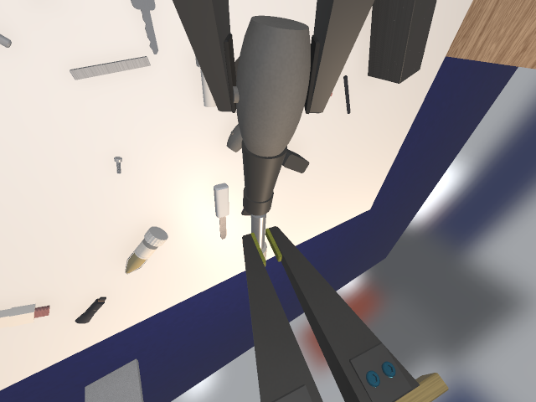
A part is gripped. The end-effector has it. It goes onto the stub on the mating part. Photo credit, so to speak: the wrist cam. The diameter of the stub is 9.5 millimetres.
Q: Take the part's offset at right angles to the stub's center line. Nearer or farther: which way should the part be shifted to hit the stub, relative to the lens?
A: Farther

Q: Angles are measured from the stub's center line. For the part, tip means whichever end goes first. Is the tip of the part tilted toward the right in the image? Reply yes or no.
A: no

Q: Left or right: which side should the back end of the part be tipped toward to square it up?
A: Left

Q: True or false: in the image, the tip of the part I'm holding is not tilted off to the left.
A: False

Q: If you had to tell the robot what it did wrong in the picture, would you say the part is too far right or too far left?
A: I'd say it's too far left.
